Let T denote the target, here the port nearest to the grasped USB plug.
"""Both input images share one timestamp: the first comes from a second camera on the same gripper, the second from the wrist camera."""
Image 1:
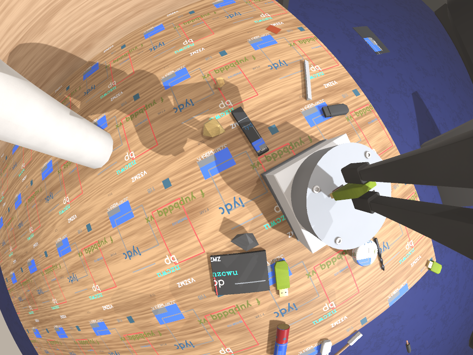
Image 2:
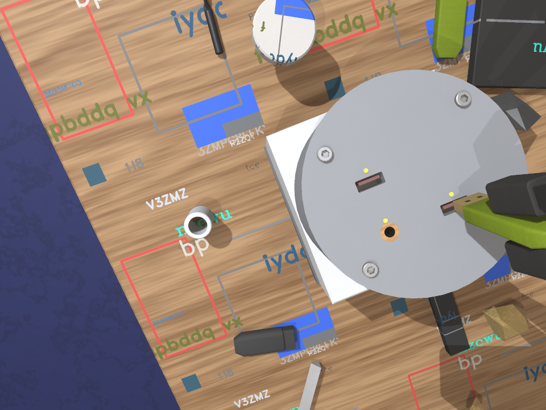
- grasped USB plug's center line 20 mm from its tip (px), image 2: [498, 211]
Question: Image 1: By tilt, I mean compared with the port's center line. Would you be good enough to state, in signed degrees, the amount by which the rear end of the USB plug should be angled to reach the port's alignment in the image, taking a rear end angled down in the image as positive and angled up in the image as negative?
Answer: +9°
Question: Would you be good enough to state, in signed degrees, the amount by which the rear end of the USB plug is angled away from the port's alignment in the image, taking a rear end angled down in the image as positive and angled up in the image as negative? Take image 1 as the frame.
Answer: -9°
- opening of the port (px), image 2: [455, 205]
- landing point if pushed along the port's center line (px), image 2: [464, 201]
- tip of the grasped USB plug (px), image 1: [335, 193]
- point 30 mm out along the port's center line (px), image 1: [358, 193]
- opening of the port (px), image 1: [338, 190]
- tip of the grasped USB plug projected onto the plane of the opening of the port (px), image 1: [334, 193]
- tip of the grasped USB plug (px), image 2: [466, 201]
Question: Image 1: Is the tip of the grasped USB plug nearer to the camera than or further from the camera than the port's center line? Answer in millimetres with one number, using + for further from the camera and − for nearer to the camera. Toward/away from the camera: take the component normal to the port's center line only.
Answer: -3.3
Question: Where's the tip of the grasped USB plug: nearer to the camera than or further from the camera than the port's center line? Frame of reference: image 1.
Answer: nearer
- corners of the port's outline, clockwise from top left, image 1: [331, 191], [342, 184], [344, 189], [334, 196]
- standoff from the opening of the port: 1.6 mm
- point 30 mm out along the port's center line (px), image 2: [499, 207]
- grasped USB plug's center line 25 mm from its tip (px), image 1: [349, 190]
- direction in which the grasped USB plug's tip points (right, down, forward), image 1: [0.05, 0.15, 0.99]
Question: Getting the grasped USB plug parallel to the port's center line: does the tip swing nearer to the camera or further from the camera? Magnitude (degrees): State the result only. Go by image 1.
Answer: 6° nearer
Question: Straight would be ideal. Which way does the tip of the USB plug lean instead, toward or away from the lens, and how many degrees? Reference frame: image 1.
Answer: Away from the lens, 6°
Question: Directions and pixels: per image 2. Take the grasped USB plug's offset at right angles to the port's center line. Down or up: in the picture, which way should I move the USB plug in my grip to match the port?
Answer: down
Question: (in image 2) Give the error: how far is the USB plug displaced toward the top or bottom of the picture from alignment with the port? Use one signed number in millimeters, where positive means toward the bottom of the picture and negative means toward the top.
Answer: -2.0 mm
